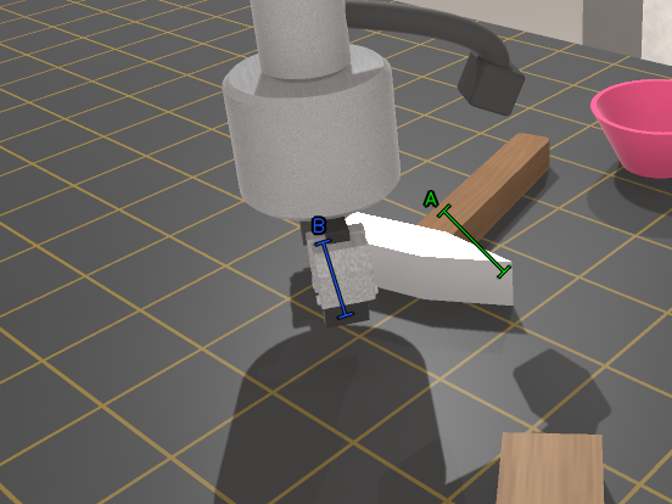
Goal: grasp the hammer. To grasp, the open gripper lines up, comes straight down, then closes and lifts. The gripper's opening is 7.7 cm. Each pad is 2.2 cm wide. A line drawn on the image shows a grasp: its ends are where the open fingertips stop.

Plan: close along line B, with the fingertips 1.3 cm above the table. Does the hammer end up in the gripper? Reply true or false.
false
